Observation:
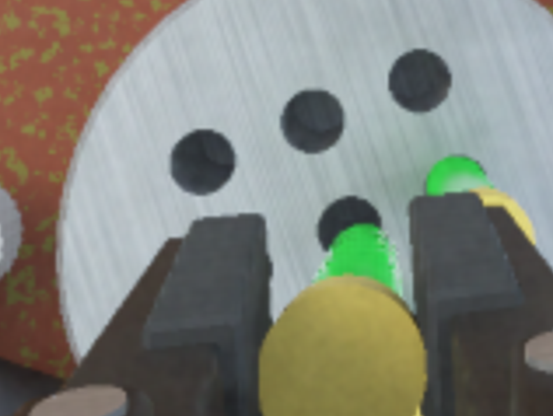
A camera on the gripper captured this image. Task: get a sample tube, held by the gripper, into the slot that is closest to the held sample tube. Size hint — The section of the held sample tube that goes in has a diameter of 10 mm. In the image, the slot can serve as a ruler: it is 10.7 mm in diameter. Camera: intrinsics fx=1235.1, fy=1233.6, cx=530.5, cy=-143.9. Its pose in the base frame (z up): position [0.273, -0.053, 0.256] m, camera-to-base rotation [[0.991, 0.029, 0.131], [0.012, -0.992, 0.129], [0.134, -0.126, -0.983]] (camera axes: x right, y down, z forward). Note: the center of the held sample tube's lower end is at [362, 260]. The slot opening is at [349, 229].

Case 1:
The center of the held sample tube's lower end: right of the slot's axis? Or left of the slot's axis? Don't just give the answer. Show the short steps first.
Tip at [362, 260], slot at [349, 229]
Gap along the axis ≈ 26.4 mm
Pushed straight in, it lands at [362, 229]
Its miss has a component of 12.9 px right
Scale that way ≈ 6.11 px/mm
Offset = 12.9 / 6.11 = 2.1 mm
Answer: Right
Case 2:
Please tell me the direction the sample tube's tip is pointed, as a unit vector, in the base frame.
[0.02, -0.11, -0.99]
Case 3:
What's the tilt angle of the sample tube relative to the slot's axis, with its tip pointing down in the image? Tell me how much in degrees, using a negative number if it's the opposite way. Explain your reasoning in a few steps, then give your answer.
Tip at [362, 260]
50 mm back along its center line: [355, 301]
If it were straight, that would be at [362, 354]
The difference has a component of 52.2 px up in the image
At about 9.9 px/mm, that's 52.2 / 9.9 = 5.3 mm
Its rear end leans asin(5.3 / 50) = 6° that way, so its tip points down in the image
Answer: 6
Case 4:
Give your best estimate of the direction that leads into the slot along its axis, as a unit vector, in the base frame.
[0.00, 0.00, -1.00]
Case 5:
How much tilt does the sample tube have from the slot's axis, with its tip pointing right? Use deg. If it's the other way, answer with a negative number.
1
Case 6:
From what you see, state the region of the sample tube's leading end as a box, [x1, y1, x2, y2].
[331, 228, 394, 293]
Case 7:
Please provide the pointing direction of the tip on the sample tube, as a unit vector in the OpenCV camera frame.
[-0.12, 0.23, 0.97]
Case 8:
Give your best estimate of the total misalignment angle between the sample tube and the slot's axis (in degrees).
6
